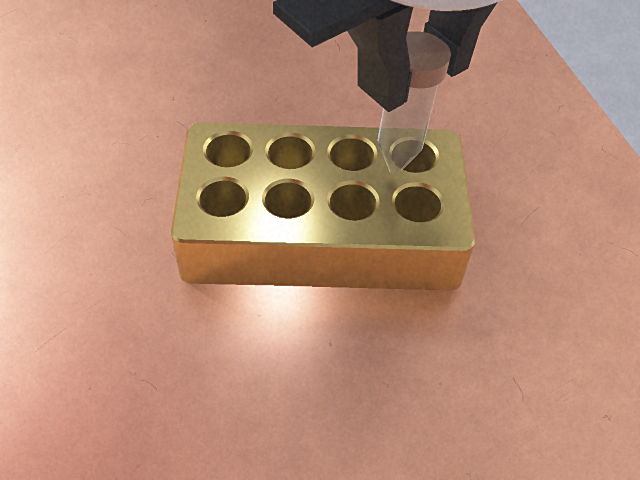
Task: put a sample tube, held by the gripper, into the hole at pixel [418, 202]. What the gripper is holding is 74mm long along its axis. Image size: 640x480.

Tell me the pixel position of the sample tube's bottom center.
(394, 170)
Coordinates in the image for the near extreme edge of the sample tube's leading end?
(393, 174)
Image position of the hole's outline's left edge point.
(395, 197)
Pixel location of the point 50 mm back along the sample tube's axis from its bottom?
(410, 94)
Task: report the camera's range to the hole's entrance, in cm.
38.6 cm
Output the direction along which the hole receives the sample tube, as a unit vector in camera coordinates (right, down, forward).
[-0.03, 0.60, 0.80]
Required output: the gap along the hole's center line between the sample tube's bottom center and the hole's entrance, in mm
5.8 mm
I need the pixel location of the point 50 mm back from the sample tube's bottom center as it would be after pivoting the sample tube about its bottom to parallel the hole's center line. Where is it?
(406, 96)
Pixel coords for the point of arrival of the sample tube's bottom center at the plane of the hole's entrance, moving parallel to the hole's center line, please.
(393, 177)
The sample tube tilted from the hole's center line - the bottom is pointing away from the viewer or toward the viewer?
toward
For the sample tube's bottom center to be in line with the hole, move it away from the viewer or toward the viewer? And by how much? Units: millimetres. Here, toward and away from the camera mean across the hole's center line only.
toward, 12.9 mm
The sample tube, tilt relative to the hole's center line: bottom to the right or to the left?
left
